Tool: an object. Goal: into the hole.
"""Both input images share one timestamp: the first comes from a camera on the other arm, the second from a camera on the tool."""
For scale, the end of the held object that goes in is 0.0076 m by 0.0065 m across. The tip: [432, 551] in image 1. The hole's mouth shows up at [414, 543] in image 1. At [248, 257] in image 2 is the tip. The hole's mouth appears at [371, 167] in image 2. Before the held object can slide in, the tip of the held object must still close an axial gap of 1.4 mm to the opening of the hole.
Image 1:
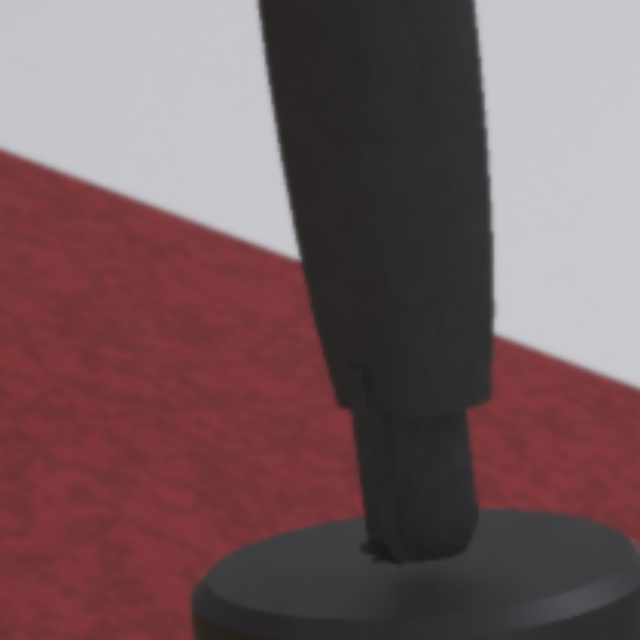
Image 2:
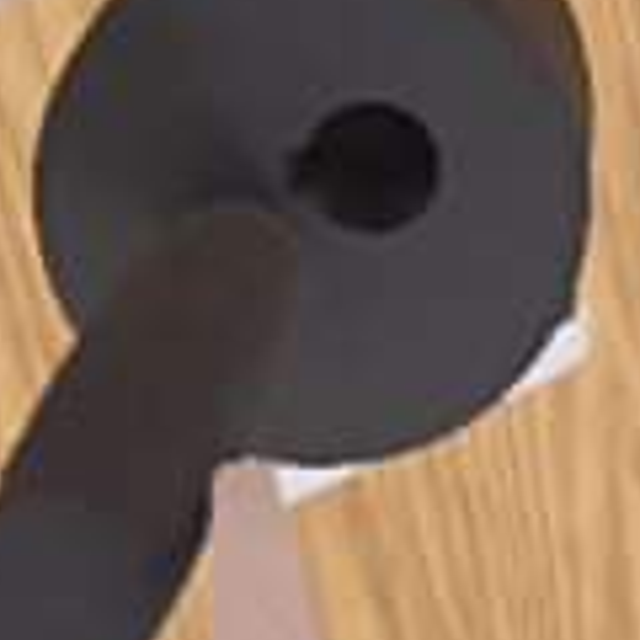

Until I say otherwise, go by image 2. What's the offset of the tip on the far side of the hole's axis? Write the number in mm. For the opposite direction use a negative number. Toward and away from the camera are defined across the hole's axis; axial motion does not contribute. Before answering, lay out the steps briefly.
Image 2: tip at [248, 257], hole at [371, 167]
Image 1: tip at [432, 551], hole at [414, 543]
Let g be the gap along the axis, d the offset away from image 2's camera, and s the offset to the right in image 2
s ≈ -4.8 mm
In image 2 it looks 6.3 mm out along the axis: 0.27 g + 0.96 d + 0.05 s = 6.3
In image 1 it looks -0.5 mm out along the axis: 0.97 g - 0.17 d + 0.17 s = -0.5
Solving: g = 1.4 mm, d = 6.4 mm
So: +6.4

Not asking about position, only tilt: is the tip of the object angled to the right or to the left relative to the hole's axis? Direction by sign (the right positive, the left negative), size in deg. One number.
+3

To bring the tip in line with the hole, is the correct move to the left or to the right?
Right

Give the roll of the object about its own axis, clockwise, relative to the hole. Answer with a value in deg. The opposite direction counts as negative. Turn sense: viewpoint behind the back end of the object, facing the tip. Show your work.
Across its tip, its midline runs from [203, 235] to [294, 278]
Matched to the hole, that would run from [199, 259] to [298, 254]
So it's rolled about 29° clockwise
So: +29

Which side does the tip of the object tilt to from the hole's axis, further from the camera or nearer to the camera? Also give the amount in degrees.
1 degree further
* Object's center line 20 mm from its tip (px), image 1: [394, 241]
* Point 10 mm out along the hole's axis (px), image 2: [357, 218]
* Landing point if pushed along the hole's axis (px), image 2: [251, 249]
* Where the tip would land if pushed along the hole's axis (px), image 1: [433, 572]

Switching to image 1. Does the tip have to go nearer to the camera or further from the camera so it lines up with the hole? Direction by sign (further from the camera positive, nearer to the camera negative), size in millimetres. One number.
+7.9
